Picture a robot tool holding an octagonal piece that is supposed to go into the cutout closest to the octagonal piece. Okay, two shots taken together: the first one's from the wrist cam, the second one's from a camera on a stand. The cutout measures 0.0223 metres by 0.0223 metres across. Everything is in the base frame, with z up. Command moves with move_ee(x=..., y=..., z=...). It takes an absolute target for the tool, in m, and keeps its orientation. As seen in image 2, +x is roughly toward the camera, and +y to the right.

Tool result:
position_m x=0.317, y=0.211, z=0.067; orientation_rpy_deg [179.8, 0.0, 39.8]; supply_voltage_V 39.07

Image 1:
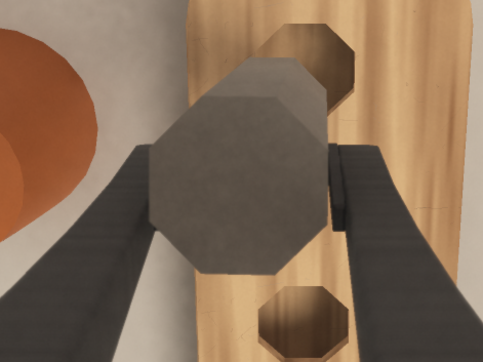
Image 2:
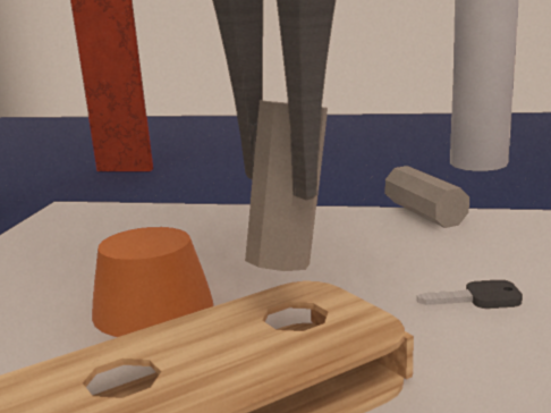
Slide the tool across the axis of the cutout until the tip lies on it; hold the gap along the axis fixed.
move_ee(x=0.321, y=0.217, z=0.067)
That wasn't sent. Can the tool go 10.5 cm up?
move_ee(x=0.317, y=0.211, z=0.172)
